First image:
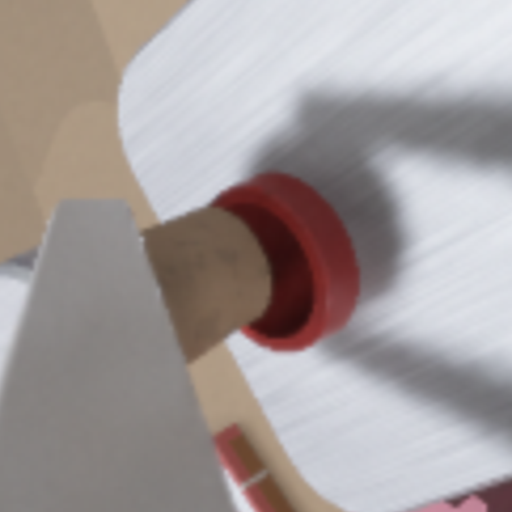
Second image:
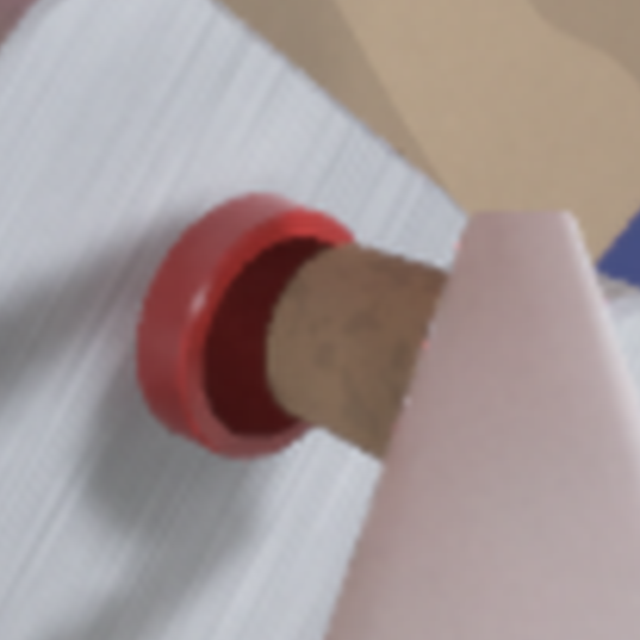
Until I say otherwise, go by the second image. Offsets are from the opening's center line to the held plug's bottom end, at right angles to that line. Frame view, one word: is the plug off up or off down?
up
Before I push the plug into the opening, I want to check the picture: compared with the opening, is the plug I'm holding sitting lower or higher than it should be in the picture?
higher
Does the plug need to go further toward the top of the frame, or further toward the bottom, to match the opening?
Further toward the bottom
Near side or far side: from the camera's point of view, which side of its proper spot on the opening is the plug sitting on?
Far side
